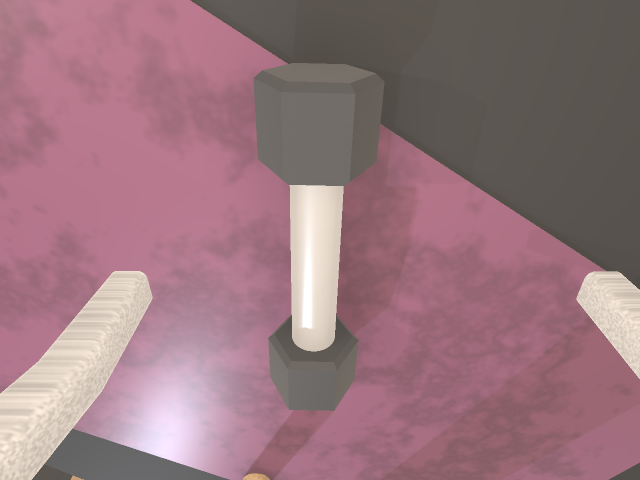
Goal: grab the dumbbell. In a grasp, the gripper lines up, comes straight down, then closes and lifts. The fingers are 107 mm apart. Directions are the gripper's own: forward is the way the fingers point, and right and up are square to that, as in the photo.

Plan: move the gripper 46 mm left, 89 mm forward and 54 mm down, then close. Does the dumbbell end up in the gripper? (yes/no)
yes

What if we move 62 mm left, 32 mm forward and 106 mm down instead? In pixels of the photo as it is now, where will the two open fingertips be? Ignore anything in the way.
[90, 427] and [327, 428]

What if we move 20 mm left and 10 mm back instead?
[49, 312] and [515, 314]

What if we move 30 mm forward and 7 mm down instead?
[187, 246] and [524, 246]
